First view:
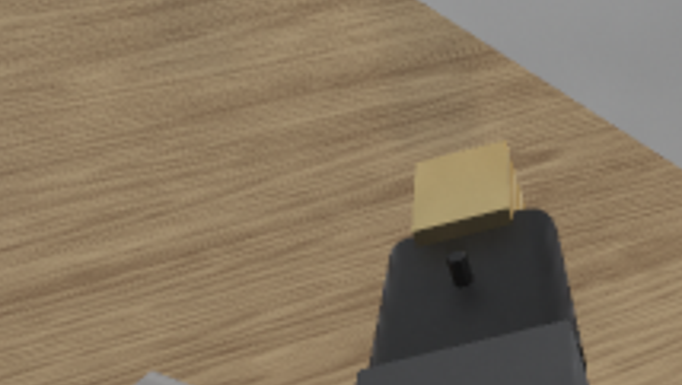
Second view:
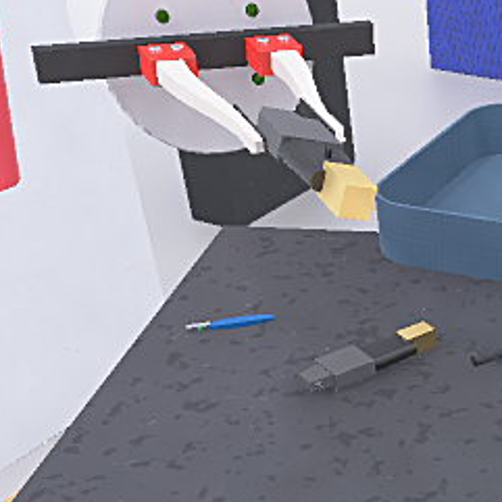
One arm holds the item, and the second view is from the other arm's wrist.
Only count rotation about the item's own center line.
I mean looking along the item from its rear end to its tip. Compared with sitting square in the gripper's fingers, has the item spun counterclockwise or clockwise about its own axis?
Counterclockwise

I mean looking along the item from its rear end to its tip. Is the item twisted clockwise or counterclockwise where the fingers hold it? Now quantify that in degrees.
Counterclockwise, 15°
